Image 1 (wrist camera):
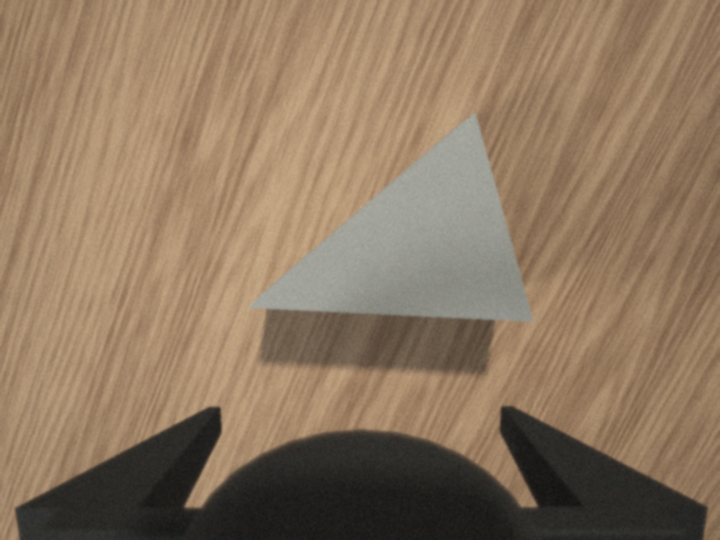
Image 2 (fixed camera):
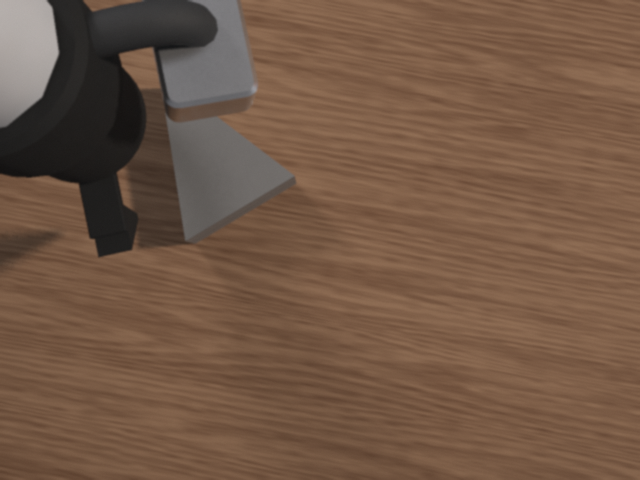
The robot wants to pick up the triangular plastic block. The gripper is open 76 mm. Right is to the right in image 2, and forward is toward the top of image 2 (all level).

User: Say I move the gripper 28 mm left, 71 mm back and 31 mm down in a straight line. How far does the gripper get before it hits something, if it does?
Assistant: All the way
